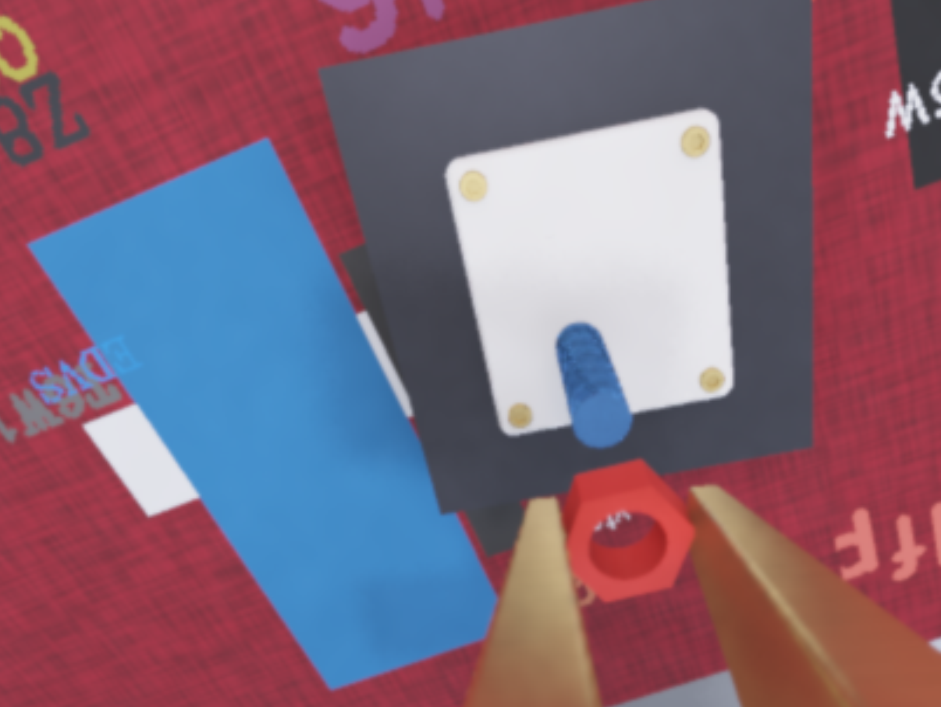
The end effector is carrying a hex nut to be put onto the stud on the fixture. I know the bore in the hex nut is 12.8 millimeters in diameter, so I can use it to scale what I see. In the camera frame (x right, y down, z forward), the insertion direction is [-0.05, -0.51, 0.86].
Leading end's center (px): [618, 516]
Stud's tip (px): [602, 421]
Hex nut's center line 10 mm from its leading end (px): [627, 545]
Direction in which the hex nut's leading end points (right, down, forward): [-0.06, -0.50, 0.87]
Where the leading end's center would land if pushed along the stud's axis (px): [601, 452]
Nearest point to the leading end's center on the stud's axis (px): [620, 481]
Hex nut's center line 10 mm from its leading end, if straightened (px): [627, 546]

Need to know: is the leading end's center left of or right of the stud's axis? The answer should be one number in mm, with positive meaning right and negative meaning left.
-2

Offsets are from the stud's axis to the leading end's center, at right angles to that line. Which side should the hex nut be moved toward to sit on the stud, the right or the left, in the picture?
right

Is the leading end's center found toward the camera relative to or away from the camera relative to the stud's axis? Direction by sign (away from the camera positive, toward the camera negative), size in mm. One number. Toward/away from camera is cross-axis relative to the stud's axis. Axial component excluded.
+6

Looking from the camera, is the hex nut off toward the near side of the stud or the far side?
Far side
